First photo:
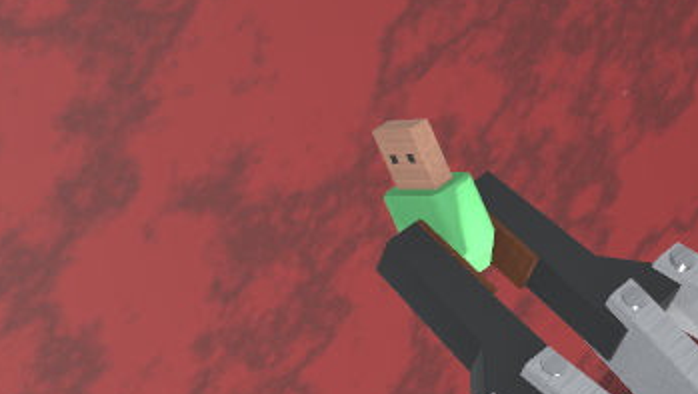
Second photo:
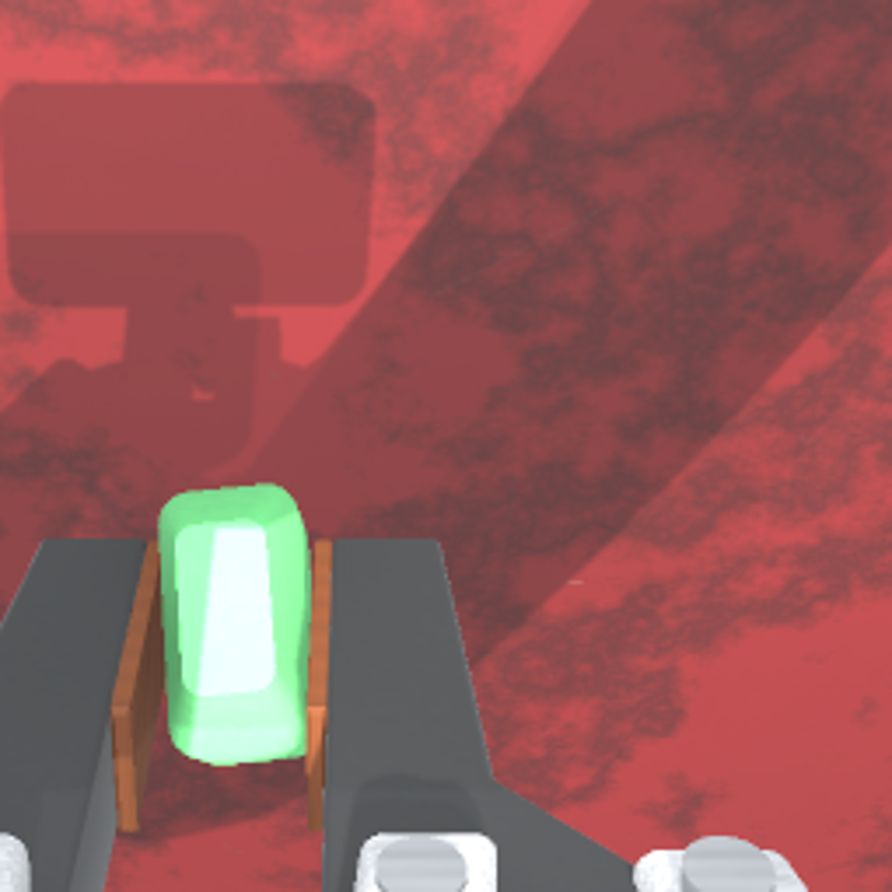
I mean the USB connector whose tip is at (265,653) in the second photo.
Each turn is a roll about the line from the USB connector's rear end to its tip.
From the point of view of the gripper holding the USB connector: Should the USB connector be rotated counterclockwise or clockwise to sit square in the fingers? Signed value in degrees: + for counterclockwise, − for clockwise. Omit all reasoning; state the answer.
-5
